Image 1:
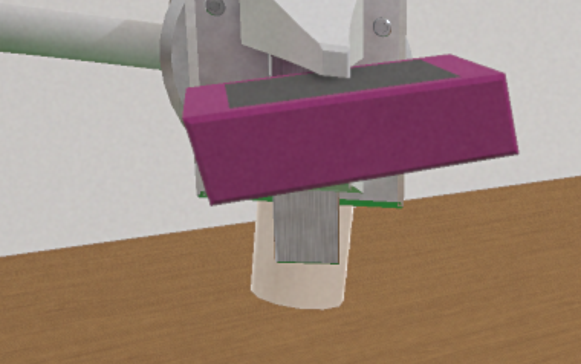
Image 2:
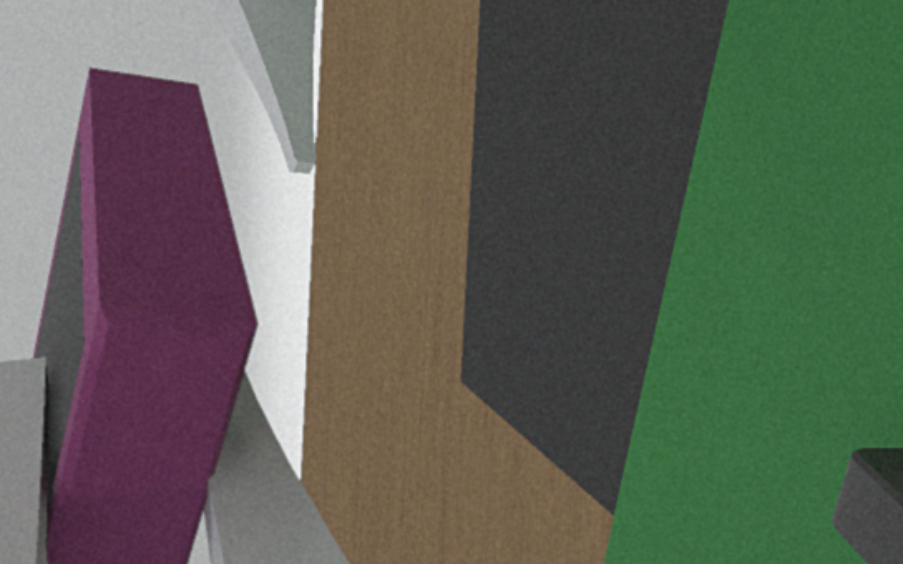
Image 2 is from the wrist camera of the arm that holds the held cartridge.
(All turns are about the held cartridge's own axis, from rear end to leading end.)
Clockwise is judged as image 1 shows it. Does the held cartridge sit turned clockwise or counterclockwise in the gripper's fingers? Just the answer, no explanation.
Counterclockwise
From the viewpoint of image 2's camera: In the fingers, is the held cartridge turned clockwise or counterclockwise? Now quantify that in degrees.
Clockwise, 13°
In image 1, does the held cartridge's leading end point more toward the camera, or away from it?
Toward
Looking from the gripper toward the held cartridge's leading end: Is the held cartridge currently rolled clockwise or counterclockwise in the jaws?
Clockwise
